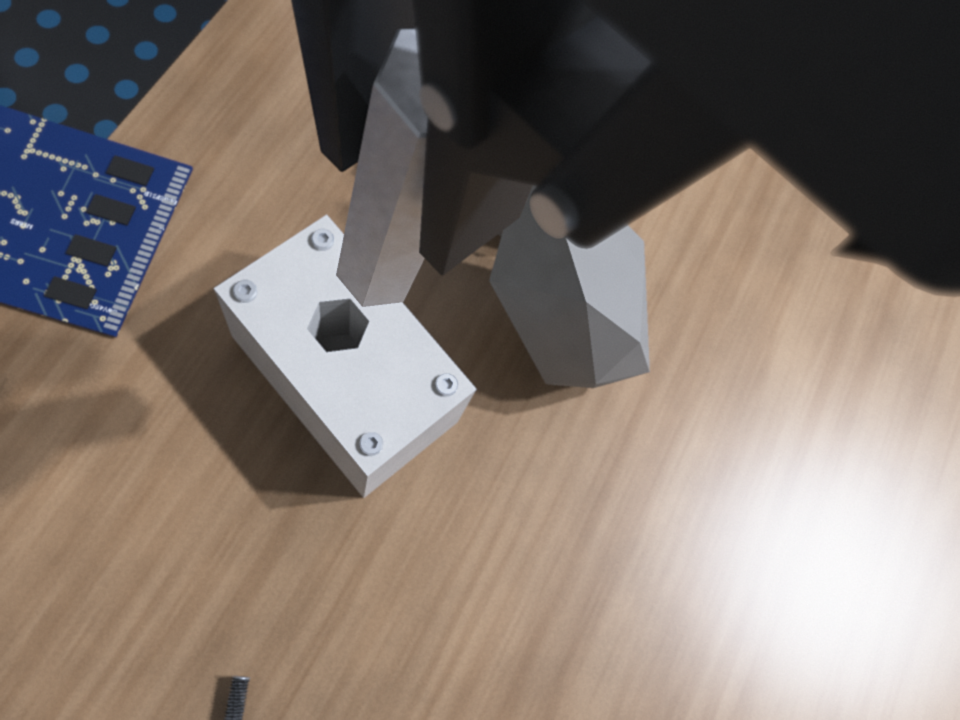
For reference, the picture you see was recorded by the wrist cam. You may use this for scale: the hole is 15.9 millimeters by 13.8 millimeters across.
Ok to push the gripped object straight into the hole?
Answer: Not yet. Swing the gripped object's back end 4 deg to the left and 5 deg further from the camera, pivoting on its tip. Move the gripped object 8 mm to the left and 9 mm further from the camera. Then guide it straight in.
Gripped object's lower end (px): (376, 271)
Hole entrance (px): (338, 325)
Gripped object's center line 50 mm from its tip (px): (419, 147)
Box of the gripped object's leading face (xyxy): [337, 236, 414, 307]
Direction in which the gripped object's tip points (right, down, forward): [-0.24, 0.22, 0.95]
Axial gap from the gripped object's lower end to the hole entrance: 53 mm
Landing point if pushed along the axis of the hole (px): (368, 358)
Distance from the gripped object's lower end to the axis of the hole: 12 mm
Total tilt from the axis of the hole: 6 deg
